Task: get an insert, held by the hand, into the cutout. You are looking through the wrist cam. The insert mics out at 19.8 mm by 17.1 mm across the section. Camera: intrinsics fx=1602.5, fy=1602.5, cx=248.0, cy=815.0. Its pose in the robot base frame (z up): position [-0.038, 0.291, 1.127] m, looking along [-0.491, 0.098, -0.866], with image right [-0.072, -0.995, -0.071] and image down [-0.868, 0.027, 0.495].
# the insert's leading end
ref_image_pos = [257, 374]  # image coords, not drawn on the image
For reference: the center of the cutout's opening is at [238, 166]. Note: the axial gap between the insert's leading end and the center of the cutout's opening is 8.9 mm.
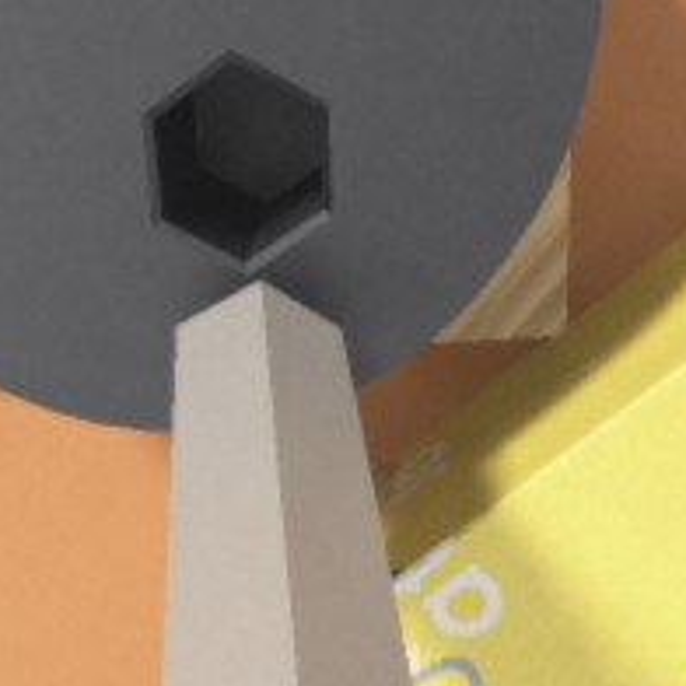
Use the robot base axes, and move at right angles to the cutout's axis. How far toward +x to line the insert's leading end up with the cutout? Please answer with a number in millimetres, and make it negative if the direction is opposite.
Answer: 19.5
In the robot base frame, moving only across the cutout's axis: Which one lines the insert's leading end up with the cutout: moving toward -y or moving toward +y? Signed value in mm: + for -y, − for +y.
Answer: -1.3
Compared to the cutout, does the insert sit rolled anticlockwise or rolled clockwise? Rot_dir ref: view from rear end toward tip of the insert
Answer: Clockwise
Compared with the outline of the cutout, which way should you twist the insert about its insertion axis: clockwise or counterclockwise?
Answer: Twist it counterclockwise.
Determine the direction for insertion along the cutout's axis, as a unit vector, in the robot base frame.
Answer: [0.00, 0.00, -1.00]
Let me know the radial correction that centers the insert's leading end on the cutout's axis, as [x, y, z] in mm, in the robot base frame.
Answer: [19.5, 1.3, 0.0]
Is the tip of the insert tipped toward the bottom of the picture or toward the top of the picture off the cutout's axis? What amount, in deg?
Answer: 6° up
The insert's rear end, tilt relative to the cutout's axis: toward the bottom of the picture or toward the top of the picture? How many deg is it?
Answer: 6° down
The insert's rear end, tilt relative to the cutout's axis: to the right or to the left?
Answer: Right
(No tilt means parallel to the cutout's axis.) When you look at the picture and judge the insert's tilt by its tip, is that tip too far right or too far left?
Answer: The tip is too far left.
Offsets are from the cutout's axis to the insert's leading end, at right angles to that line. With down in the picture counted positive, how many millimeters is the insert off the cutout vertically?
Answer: 19.4 mm
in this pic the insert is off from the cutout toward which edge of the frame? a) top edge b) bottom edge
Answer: b
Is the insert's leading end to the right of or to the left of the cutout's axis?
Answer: Right
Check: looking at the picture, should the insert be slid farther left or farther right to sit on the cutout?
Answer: Farther left
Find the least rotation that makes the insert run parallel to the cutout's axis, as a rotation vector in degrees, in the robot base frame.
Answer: [-5, 6, 0]
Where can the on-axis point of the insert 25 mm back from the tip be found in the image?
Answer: [265, 470]
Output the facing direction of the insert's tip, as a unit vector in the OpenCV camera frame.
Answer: [-0.02, -0.58, 0.81]
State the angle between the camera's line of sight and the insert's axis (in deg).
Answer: 20
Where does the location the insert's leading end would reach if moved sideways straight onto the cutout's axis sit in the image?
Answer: [231, 179]
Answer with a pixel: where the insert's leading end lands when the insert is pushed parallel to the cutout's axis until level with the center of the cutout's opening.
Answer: [263, 353]
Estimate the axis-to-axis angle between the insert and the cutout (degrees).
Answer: 8
